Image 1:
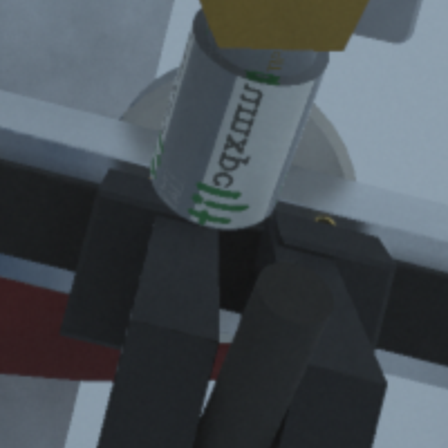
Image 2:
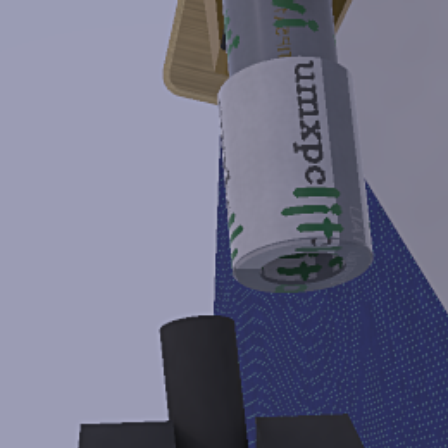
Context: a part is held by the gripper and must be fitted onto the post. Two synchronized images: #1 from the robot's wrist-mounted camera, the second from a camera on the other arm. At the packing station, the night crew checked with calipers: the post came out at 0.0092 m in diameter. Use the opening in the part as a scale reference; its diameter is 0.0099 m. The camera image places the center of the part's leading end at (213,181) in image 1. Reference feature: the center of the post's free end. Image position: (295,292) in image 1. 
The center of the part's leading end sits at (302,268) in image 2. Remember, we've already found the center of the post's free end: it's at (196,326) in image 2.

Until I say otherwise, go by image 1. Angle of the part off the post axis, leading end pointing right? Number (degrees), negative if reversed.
+1
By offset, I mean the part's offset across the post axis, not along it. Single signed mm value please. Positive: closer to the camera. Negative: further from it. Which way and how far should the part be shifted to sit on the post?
10
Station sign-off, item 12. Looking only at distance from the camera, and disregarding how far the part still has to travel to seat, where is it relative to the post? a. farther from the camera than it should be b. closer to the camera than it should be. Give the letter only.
a
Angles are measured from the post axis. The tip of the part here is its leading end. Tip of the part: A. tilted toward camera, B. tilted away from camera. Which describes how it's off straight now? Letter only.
B
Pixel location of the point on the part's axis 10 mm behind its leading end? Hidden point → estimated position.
(234,119)
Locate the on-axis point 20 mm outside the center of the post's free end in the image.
(353,158)
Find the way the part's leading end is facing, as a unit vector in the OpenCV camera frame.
[-0.26, 0.83, 0.49]
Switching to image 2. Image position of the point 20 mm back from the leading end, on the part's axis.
(287,107)
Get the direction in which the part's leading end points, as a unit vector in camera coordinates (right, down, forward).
[0.07, 0.97, -0.22]
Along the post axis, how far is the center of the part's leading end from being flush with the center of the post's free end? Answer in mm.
2 mm
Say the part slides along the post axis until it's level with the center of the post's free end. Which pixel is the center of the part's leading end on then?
(305,287)
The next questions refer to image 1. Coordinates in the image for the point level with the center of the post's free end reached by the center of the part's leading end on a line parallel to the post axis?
(208,195)
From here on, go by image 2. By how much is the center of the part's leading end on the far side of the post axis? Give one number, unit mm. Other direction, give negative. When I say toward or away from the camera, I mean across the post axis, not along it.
-10
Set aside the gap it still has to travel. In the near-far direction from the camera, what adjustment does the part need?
Move it farther from the camera.
